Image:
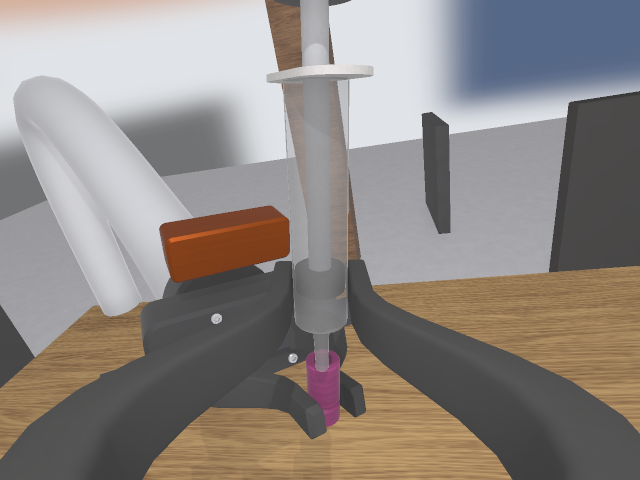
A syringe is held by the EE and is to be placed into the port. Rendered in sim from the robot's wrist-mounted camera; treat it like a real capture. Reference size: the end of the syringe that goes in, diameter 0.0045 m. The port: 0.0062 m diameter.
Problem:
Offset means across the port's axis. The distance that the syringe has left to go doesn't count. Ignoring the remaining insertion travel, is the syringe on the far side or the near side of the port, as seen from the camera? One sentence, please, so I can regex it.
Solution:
It is on the near side.

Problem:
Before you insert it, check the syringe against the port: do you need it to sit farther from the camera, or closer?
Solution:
Farther
